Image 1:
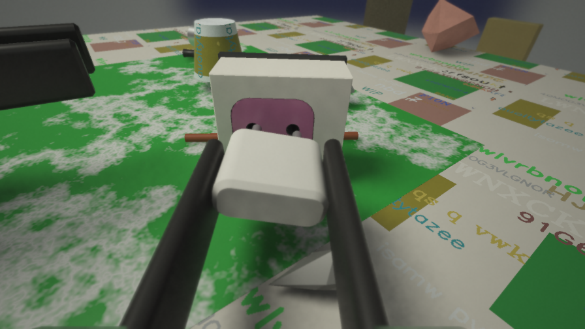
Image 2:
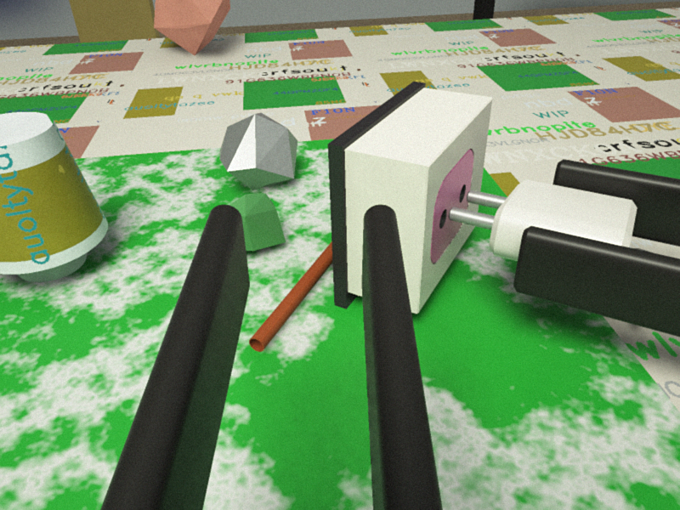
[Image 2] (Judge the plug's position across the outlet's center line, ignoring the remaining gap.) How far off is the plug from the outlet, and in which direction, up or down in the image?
1.0 mm up

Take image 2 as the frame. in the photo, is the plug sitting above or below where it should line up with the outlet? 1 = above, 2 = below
1

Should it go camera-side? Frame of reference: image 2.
Yes.

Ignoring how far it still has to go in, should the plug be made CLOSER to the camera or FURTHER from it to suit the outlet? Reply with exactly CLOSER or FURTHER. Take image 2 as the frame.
CLOSER

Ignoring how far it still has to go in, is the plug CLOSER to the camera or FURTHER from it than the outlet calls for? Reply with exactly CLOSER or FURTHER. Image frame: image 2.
FURTHER
